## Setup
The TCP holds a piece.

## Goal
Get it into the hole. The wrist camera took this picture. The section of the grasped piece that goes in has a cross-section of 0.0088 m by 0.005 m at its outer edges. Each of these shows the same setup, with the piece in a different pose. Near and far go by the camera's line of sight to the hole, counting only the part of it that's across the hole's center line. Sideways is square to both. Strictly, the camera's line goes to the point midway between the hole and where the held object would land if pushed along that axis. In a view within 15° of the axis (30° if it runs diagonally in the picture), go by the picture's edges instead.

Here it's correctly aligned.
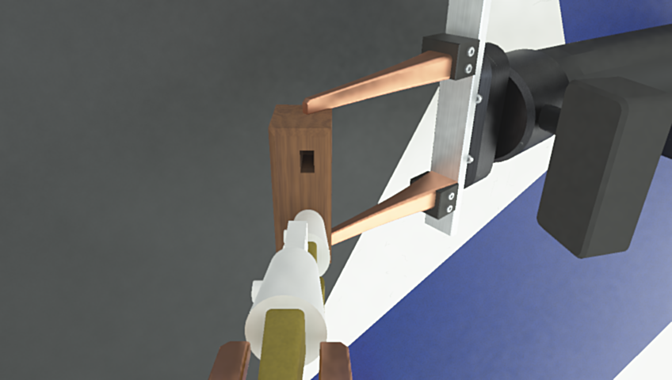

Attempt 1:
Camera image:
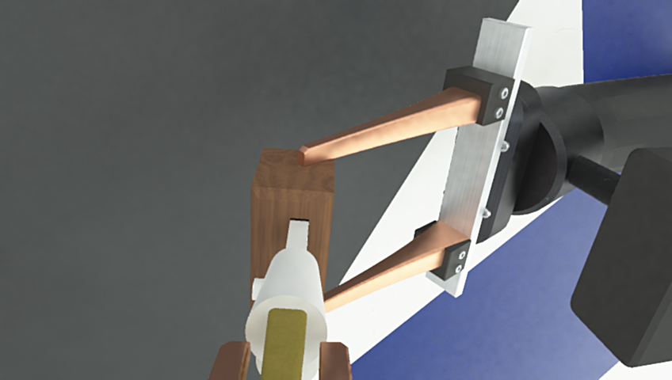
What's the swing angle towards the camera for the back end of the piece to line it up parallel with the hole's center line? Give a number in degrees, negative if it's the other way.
-0.2

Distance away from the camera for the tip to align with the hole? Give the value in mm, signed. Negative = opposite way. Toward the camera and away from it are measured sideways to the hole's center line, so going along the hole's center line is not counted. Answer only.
0.0
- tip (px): [298, 233]
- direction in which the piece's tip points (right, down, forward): [-0.01, -0.47, 0.88]

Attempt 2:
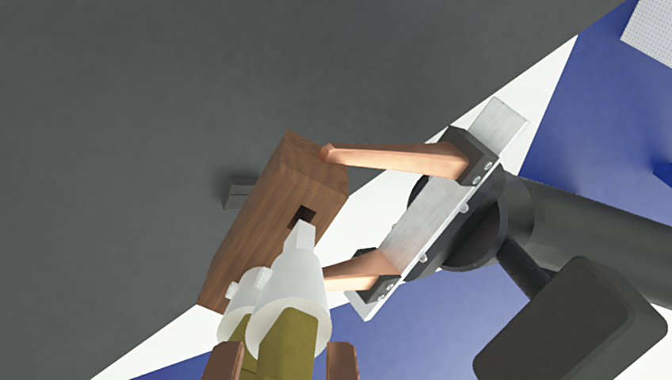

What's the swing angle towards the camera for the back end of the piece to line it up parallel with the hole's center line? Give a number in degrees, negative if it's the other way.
0.0

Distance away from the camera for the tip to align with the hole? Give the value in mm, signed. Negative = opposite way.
0.0
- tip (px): [299, 233]
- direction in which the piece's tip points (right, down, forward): [-0.01, -0.47, 0.88]

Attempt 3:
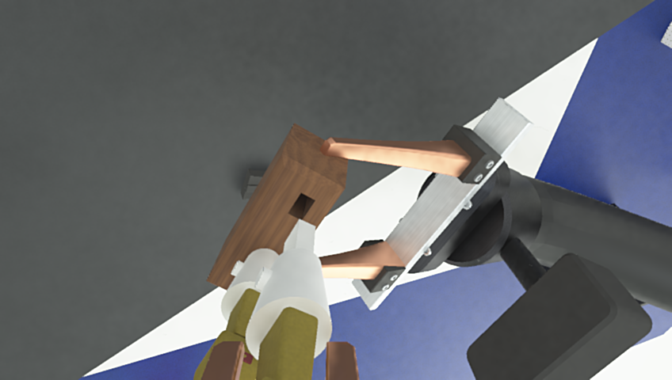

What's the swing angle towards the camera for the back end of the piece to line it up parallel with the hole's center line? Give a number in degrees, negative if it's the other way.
-1.2

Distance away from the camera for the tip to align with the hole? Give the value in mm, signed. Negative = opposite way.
+4.0
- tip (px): [300, 233]
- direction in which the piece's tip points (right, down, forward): [-0.01, -0.47, 0.88]

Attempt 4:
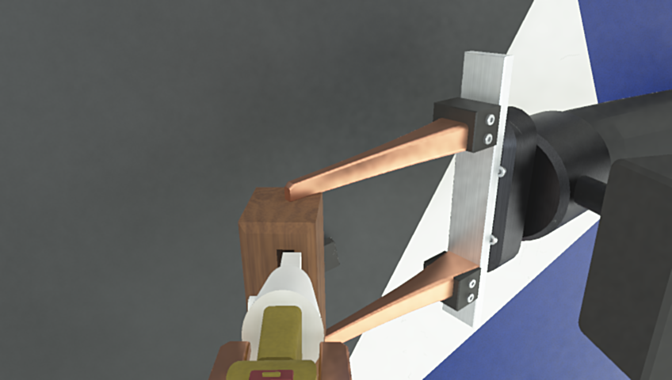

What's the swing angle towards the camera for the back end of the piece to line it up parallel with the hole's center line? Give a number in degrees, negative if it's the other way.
-10.5

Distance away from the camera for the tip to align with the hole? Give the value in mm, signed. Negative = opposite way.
+1.7
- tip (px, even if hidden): [292, 266]
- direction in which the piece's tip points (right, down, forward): [-0.04, -0.22, 0.97]

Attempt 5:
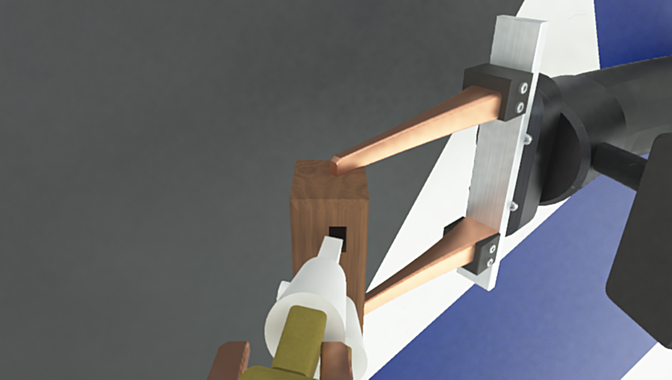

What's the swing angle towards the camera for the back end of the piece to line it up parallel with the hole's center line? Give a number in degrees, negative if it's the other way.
-7.8

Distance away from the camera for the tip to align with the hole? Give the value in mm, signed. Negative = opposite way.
-0.2
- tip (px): [331, 251]
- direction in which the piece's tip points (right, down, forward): [0.14, -0.34, 0.93]

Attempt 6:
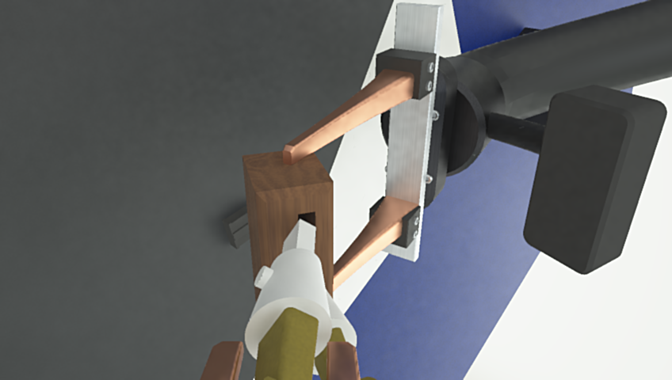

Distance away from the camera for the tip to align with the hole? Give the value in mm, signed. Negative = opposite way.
+2.5
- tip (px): [299, 233]
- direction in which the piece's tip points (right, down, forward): [-0.01, -0.47, 0.88]

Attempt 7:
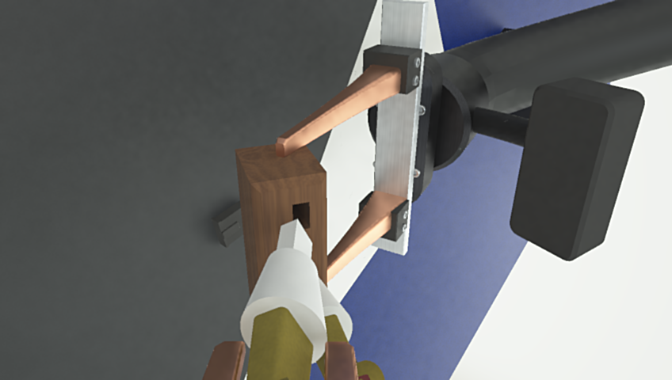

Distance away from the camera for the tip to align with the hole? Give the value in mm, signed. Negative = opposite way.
+1.6
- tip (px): [296, 233]
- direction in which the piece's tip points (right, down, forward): [-0.01, -0.47, 0.88]
